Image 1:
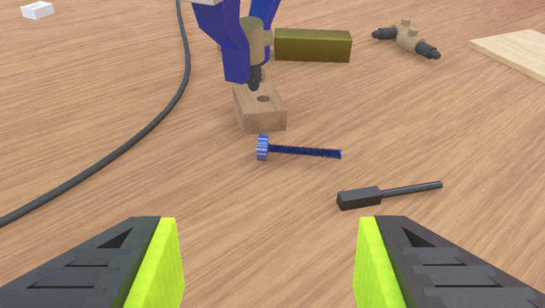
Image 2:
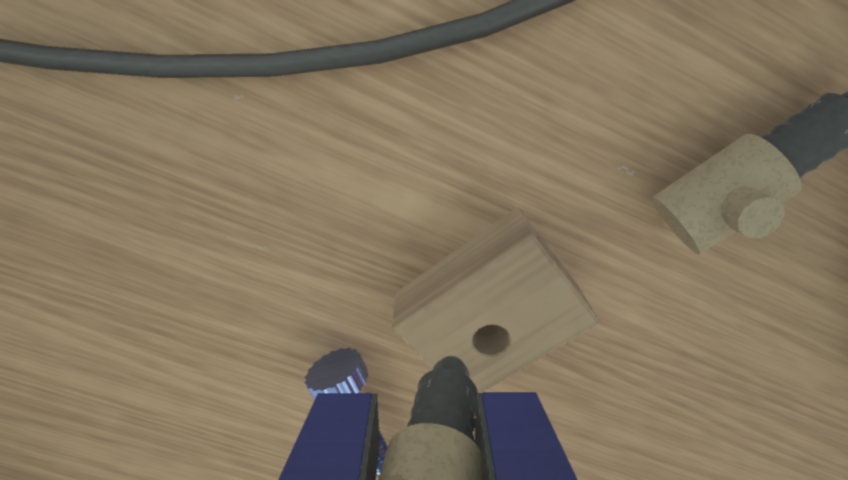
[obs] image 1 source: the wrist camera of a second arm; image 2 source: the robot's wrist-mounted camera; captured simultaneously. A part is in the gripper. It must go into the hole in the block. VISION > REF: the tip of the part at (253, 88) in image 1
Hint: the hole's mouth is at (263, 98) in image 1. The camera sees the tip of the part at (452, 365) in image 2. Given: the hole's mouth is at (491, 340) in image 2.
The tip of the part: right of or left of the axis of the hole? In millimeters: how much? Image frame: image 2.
Left, 8.4 mm

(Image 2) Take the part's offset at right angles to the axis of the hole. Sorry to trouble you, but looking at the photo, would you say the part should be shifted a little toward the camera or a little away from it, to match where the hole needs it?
away

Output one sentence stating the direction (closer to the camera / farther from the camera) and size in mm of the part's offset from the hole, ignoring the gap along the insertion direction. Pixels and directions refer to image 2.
The part is 3.5 mm closer to the camera.

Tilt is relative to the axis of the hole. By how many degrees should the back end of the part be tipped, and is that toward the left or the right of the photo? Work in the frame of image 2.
9.9°, toward the right.

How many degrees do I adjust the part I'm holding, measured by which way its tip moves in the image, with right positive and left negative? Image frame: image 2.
-9.9°

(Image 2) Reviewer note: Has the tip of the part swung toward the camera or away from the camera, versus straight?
The tip has swung 1.8° away from the camera.

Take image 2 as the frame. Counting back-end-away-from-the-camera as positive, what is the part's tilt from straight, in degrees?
-1.8 degrees
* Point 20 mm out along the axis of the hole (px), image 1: (264, 68)
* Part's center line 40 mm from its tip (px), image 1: (248, 25)
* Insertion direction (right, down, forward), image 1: [-0.05, 0.79, 0.61]
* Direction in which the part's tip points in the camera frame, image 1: [0.02, 0.69, 0.73]
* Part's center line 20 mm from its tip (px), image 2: (436, 454)
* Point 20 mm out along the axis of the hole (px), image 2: (507, 414)
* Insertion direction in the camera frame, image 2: [0.00, -0.42, 0.91]
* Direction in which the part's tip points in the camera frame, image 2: [0.17, -0.41, 0.89]
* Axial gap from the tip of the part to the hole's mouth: 10.2 mm
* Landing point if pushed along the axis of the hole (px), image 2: (449, 332)
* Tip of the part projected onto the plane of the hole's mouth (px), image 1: (253, 104)

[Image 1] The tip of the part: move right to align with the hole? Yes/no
Yes

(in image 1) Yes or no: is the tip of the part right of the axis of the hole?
No
